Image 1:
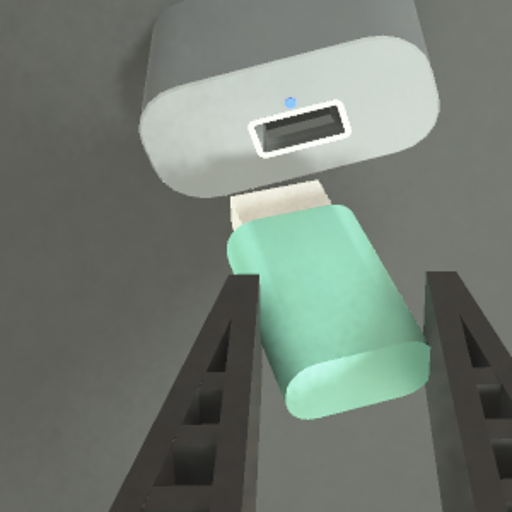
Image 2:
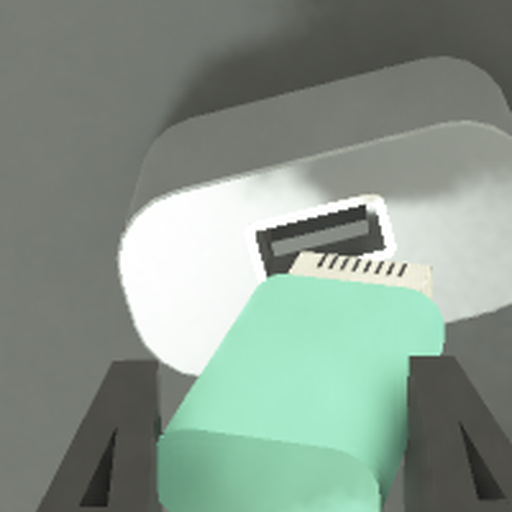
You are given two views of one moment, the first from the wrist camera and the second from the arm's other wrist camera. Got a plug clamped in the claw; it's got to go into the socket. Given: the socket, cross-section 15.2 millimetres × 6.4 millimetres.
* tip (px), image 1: [275, 202]
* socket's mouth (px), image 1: [299, 129]
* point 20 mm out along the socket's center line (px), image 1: [305, 201]
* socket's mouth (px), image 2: [320, 240]
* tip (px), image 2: [366, 282]
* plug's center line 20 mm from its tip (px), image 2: [323, 368]
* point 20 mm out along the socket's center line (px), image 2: [322, 305]
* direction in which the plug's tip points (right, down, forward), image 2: [0.26, -0.31, 0.91]
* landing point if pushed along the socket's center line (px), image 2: [360, 226]
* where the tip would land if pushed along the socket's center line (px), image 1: [272, 138]
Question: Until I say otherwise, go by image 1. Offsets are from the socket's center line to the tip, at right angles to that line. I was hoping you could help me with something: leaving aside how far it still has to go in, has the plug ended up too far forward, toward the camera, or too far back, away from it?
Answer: back
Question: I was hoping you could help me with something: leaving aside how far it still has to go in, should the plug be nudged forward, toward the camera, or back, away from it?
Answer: forward
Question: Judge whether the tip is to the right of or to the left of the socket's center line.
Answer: left
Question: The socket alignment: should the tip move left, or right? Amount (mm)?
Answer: 4.9 mm right
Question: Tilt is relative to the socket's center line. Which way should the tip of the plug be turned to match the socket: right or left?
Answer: Right
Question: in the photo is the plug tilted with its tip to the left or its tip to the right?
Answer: left
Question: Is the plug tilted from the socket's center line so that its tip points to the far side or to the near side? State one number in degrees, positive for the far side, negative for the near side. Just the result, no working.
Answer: 3.1
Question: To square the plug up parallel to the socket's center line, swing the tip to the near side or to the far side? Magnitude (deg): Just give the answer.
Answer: 3.1 degrees to the near side
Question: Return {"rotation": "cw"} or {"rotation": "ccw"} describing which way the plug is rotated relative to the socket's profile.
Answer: {"rotation": "cw"}
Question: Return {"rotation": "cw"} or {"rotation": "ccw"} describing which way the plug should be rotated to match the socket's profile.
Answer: {"rotation": "ccw"}
